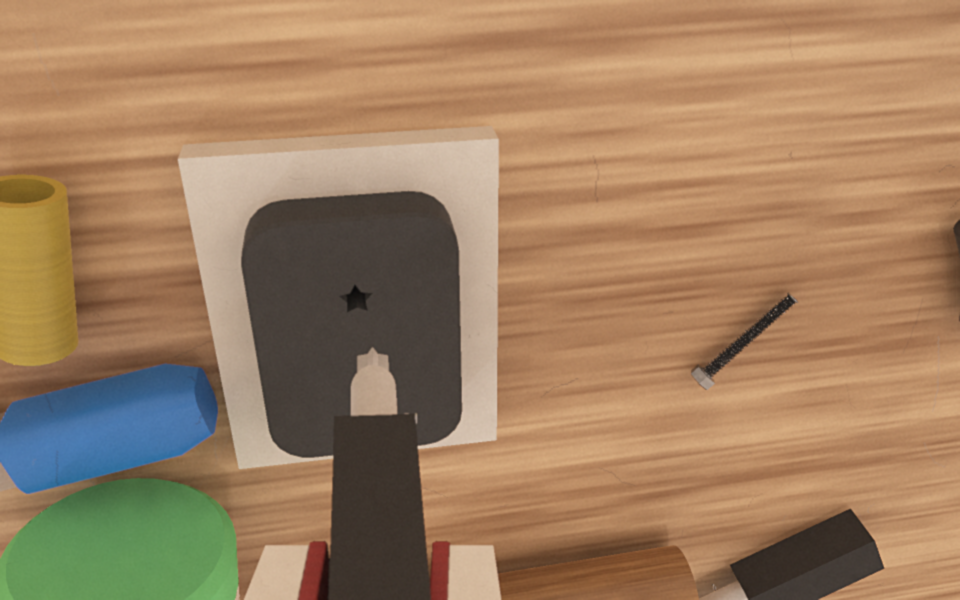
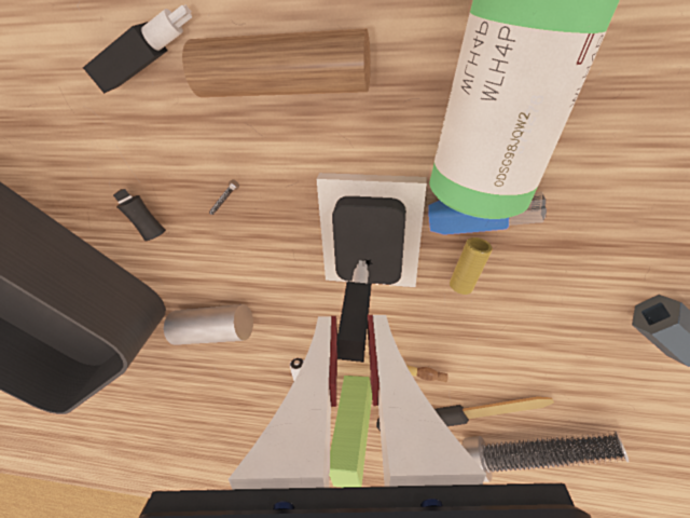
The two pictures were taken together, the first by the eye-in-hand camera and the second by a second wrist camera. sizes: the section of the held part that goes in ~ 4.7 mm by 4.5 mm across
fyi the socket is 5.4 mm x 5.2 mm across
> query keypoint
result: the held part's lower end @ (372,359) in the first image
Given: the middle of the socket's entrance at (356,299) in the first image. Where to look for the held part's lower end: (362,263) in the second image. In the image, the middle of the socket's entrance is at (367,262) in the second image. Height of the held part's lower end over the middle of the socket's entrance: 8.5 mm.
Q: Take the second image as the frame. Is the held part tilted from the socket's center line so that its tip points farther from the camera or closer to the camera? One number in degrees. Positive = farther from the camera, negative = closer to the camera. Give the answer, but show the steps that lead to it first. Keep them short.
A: Tip at (362,263)
50 mm back along its center line: (351,345)
If it were straight, that would be at (345,347)
The difference has a component of 2.9 px closer to the camera
At about 1.69 px/mm, that's 2.9 / 1.69 = 1.7 mm
Its rear end leans asin(1.7 / 50) = 2° that way, so its tip points farther from the camera
Answer: 2

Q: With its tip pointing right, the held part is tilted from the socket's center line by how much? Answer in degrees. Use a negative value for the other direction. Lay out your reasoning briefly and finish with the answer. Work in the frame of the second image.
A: Tip at (362,263)
50 mm back along its center line: (351,345)
If it were straight, that would be at (345,347)
The difference has a component of 5.1 px right
At about 2.69 px/mm, that's 5.1 / 2.69 = 1.9 mm
Its rear end leans asin(1.9 / 50) = 2° that way, so its tip points left
Answer: -2

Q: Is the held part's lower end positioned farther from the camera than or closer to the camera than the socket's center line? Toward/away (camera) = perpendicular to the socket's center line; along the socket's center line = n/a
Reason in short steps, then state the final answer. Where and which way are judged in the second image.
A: The second image: tip at (362,263), socket at (367,262)
The first image: tip at (372,359), socket at (356,299)
Let g be the gap along the axis, d the offset away from the second image's camera, and s the offset to the right in the second image
s ≈ -2.6 mm
In the second image it looks 0.9 mm out along the axis: 0.64 g + 0.77 d + 0.01 s = 0.9
In the first image it looks 9.6 mm out along the axis: 0.5 g - 0.86 d - 0.12 s = 9.6
Solving: g = 8.5 mm, d = -5.9 mm
Answer: Closer

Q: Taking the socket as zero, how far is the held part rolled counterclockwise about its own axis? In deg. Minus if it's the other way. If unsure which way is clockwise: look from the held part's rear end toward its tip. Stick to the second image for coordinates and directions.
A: -4
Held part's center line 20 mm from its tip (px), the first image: (374,445)
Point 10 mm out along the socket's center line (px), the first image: (358,332)
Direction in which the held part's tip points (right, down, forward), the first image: [-0.12, -0.53, 0.84]
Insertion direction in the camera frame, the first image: [-0.16, -0.50, 0.85]
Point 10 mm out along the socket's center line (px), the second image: (365,275)
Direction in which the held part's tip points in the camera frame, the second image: [0.12, -0.60, 0.79]
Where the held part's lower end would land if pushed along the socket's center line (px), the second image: (364,252)
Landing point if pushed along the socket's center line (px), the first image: (369,330)

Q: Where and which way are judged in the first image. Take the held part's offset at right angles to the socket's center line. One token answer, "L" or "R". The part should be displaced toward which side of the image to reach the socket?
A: L

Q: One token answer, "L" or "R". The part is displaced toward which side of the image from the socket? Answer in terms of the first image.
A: R
